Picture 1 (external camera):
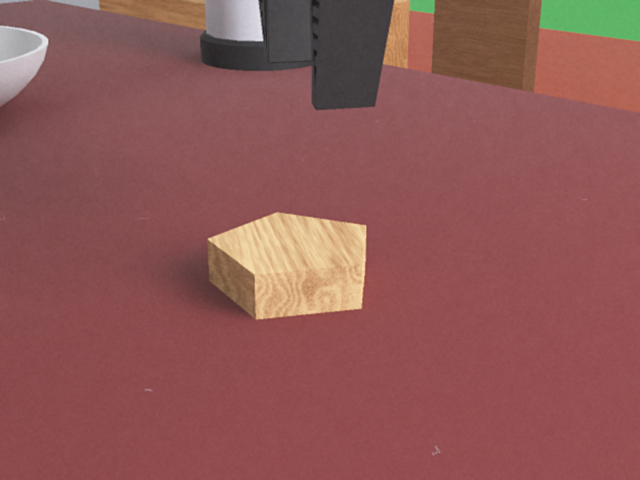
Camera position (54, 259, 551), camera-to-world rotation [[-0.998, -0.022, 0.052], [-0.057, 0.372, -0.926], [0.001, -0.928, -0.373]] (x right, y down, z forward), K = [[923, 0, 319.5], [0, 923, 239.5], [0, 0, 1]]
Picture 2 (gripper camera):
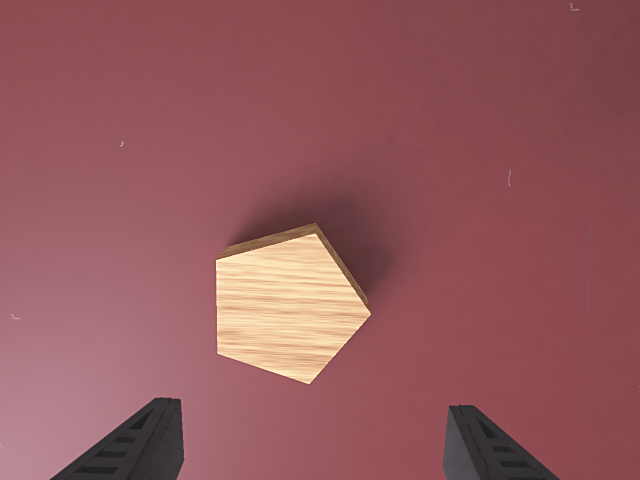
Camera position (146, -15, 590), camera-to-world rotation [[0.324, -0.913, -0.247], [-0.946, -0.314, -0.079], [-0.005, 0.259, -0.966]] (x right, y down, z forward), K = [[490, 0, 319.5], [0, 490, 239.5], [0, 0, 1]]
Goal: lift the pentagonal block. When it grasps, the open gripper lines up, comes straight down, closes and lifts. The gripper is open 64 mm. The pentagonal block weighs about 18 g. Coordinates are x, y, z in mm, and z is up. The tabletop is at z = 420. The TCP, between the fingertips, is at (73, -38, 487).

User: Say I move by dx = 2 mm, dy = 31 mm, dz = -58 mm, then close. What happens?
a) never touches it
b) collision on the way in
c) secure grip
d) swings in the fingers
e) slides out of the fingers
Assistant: b
